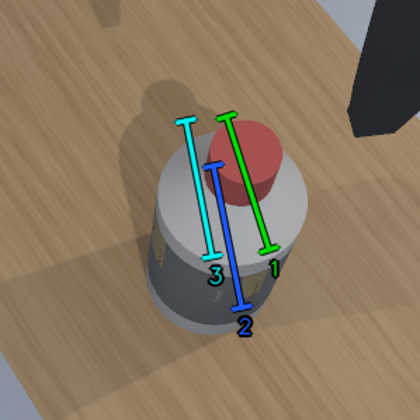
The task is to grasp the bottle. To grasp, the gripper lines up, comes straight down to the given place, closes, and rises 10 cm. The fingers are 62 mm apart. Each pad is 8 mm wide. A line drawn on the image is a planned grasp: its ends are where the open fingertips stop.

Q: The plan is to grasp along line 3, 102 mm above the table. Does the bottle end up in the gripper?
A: No.
